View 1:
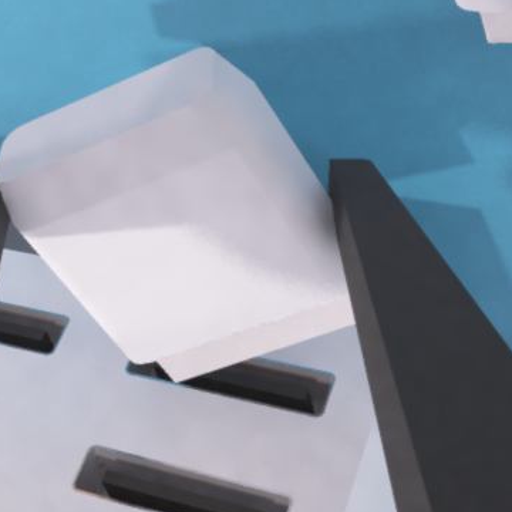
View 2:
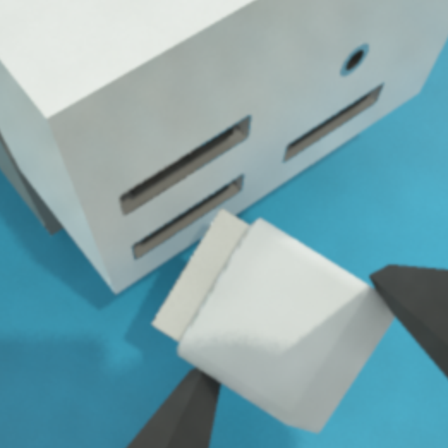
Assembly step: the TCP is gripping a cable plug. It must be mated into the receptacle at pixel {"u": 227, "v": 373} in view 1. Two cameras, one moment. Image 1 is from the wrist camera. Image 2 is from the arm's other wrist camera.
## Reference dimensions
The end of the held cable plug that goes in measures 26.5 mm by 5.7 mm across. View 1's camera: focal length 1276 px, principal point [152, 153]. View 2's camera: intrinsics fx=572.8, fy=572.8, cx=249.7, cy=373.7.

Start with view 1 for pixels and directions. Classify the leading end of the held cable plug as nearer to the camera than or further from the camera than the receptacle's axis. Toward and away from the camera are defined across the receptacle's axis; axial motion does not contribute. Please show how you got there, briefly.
View 1: leading end at [268, 336], receptacle at [227, 373]
View 2: leading end at [188, 268], receptacle at [189, 216]
Let g be the gap along the axis, d the offset away from view 1's camera, and s the offset to the right in view 1
s ≈ 6.3 mm
In view 1 it looks 2.8 mm out along the axis: 0.56 g + 0.82 d - 0.03 s = 2.8
In view 2 it looks 7.4 mm out along the axis: 0.92 g + 0.39 d + 0.11 s = 7.4
Solving: g = 8.1 mm, d = -1.9 mm
Answer: nearer
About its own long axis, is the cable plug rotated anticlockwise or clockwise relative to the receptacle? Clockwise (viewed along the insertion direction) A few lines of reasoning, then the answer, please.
Across its leading end, its midline runs from [176, 367] to [367, 303]
Matched to the receptacle, that would run from [184, 337] to [363, 335]
So it's rolled about 21° anticlockwise
Answer: anticlockwise
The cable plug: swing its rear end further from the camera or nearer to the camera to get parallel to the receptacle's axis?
nearer
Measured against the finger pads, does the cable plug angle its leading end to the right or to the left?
right
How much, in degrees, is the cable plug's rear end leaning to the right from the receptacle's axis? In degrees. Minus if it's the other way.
-16
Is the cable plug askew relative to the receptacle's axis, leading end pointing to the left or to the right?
right
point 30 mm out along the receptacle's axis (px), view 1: [180, 228]
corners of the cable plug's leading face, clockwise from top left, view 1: [177, 350], [366, 286], [369, 320], [174, 384]
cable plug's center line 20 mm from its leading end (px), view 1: [189, 230]
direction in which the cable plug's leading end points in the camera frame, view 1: [0.51, 0.68, 0.52]
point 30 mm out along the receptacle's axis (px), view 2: [282, 331]
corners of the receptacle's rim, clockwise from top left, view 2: [132, 245], [243, 173], [241, 190], [135, 259]
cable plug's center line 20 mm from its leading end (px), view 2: [273, 321]
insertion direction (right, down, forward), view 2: [-0.61, -0.78, 0.14]
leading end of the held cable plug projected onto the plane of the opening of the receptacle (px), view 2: [164, 237]
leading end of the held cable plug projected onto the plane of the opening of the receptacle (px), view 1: [278, 372]
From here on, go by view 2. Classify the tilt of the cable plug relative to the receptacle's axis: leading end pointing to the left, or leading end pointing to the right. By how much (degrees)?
19° left
